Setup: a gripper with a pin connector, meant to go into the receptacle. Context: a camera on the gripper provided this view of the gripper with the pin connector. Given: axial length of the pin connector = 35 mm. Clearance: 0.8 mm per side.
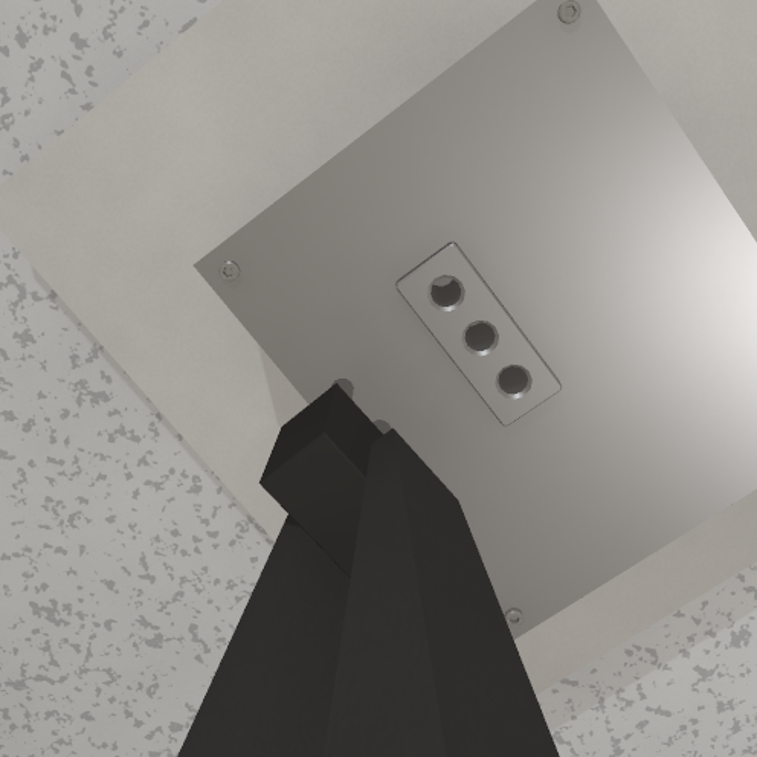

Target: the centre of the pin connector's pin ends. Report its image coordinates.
[379, 430]

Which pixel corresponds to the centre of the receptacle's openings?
[480, 338]

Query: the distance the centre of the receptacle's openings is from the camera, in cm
12.7 cm

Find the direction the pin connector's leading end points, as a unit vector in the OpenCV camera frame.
[0.01, -0.18, 0.98]

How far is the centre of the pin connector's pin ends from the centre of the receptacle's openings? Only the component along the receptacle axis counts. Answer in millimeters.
2.1 mm

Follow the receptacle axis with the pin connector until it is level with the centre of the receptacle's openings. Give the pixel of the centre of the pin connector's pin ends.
[380, 425]

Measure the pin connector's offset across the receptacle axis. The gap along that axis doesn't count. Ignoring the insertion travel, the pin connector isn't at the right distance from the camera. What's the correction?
Bring it closer to the camera.

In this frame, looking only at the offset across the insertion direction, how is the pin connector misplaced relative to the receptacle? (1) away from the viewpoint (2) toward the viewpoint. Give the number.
1

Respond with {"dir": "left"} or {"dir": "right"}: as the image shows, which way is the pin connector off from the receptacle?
{"dir": "left"}

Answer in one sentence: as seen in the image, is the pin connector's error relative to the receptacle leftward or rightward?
Its error is leftward.

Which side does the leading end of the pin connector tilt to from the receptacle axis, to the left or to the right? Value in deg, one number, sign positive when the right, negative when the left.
0

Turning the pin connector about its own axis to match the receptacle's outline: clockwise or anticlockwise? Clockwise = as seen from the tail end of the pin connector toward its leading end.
Clockwise

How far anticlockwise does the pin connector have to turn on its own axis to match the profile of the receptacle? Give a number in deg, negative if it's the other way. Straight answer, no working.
-3

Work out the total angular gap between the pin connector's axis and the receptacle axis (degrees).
0 deg
